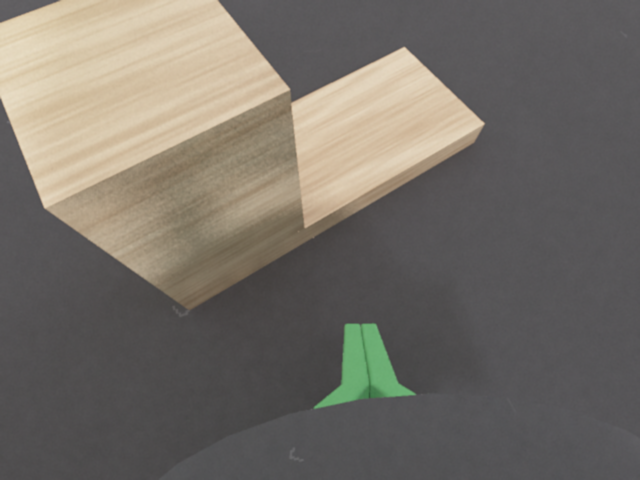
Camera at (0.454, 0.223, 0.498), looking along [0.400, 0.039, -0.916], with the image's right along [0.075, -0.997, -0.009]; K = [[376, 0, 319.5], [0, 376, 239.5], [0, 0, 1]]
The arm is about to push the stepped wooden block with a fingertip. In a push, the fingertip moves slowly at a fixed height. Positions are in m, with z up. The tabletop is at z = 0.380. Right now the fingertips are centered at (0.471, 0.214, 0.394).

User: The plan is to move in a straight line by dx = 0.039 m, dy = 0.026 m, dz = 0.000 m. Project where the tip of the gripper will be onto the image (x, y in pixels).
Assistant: (280, 206)

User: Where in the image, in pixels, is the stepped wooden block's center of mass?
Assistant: (232, 157)

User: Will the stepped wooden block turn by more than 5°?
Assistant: Yes
